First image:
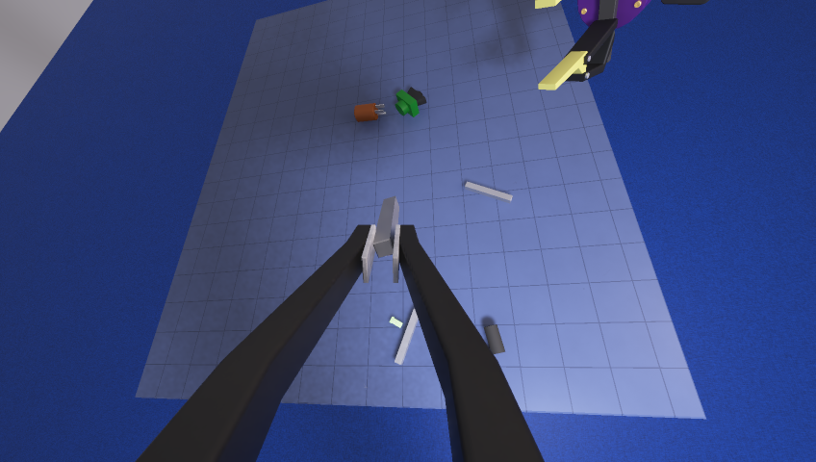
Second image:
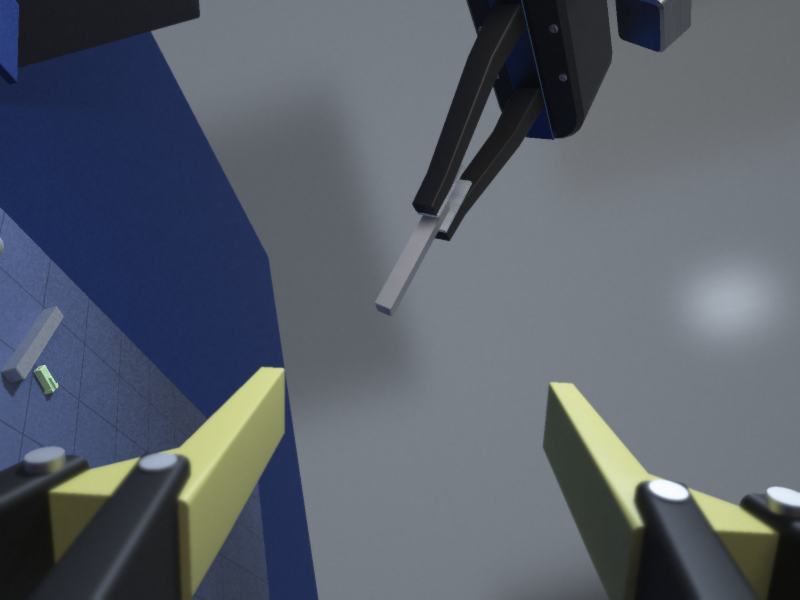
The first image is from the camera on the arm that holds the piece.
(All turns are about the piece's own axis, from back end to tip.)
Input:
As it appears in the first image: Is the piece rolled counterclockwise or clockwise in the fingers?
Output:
counterclockwise

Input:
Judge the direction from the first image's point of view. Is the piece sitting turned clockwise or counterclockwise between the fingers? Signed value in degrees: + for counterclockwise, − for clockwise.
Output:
17

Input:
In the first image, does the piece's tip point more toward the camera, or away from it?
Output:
away
